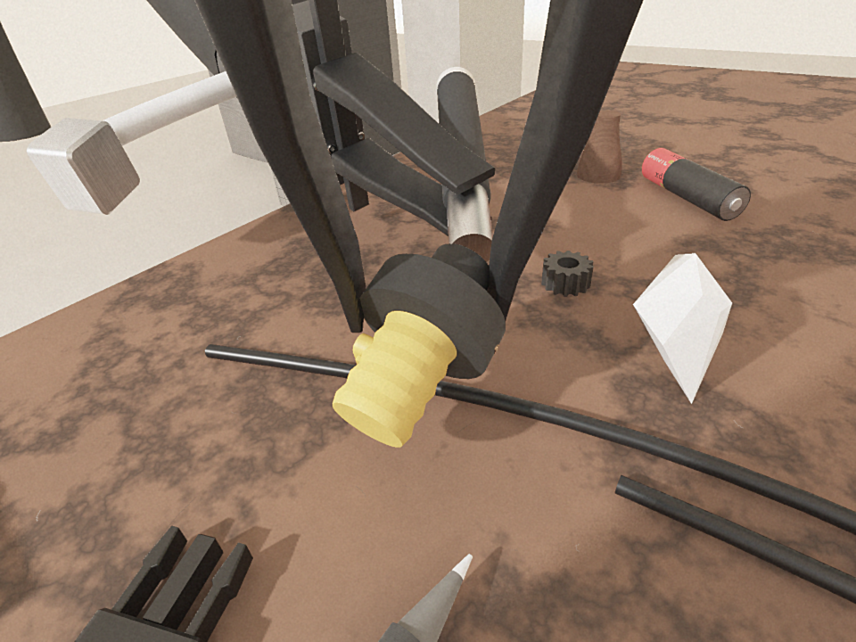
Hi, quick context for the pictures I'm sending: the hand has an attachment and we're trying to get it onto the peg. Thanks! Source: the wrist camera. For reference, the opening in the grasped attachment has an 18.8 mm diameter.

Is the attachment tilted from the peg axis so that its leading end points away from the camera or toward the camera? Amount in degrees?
toward, 5°
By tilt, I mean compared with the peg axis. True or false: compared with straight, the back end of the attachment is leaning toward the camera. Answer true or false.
false
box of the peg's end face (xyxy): [449, 233, 494, 266]
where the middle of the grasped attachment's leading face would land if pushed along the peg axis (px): [461, 232]
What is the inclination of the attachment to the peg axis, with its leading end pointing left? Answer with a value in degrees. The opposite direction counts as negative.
-30
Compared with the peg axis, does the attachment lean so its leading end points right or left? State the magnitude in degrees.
right, 30°
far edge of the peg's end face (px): [473, 266]
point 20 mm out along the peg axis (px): [476, 289]
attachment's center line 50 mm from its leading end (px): [391, 385]
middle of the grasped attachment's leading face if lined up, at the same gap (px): [475, 283]
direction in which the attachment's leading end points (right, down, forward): [0.47, -0.77, 0.43]
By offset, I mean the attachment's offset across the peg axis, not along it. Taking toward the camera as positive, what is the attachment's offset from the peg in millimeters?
10 mm
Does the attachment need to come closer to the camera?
No.
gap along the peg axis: 17 mm
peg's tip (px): [472, 250]
